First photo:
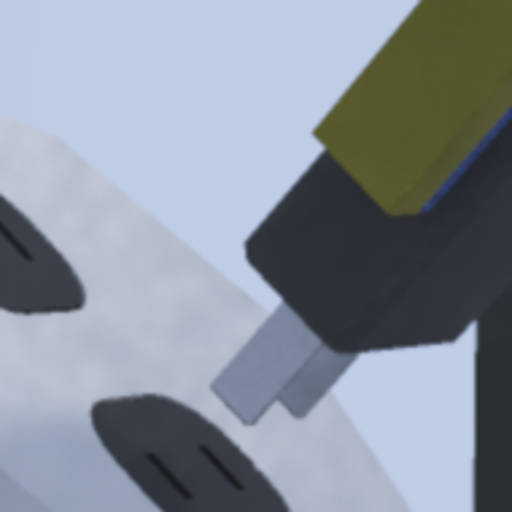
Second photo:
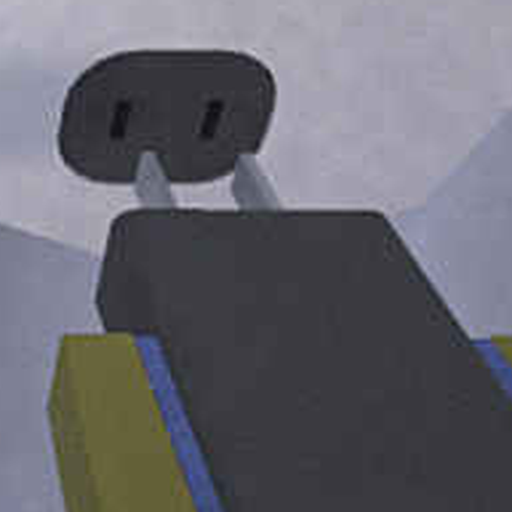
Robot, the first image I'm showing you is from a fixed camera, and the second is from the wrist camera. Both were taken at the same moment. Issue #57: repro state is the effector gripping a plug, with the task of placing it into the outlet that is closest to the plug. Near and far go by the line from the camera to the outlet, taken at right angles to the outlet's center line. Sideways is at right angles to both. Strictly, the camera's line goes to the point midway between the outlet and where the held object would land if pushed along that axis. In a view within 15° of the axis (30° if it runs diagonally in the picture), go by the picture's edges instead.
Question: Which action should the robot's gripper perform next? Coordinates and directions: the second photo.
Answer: It's lined up and straight, so slide it straight in.
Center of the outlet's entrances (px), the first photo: [195, 472]
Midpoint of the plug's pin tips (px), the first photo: [255, 404]
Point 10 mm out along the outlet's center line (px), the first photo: [252, 407]
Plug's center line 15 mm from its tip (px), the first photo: [342, 305]
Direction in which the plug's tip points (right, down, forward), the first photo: [-0.63, 0.71, 0.31]
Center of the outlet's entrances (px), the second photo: [166, 120]
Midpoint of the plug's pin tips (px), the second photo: [190, 169]
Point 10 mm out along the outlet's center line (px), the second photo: [189, 167]
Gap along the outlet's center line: 10.5 mm
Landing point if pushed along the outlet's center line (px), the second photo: [166, 120]
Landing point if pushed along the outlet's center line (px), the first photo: [195, 471]
